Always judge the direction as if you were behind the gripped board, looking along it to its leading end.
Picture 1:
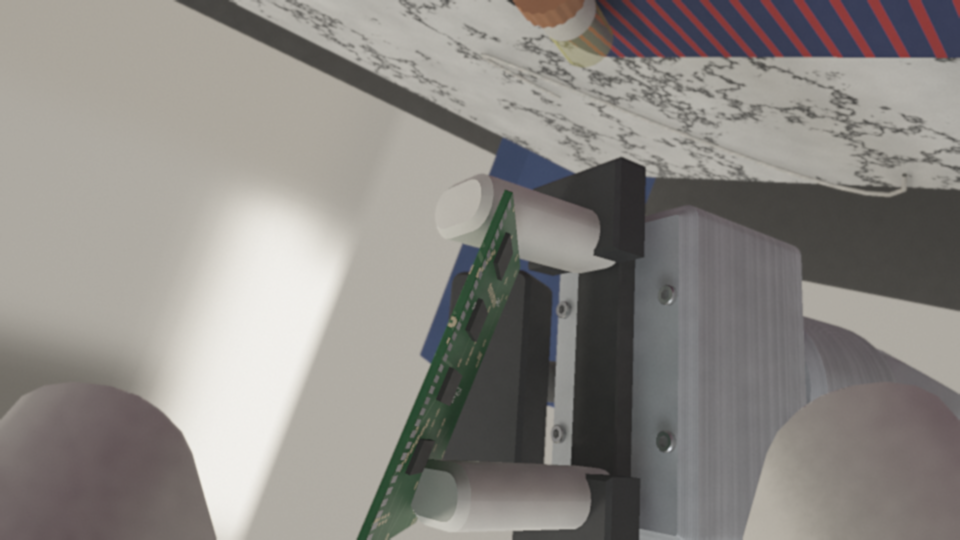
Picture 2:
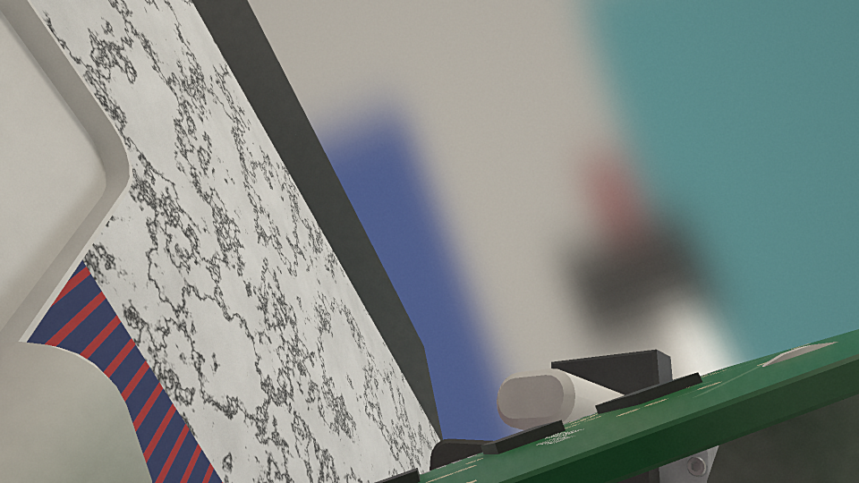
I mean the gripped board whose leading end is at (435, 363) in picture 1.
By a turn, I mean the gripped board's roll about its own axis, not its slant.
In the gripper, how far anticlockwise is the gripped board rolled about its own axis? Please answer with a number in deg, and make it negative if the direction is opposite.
18
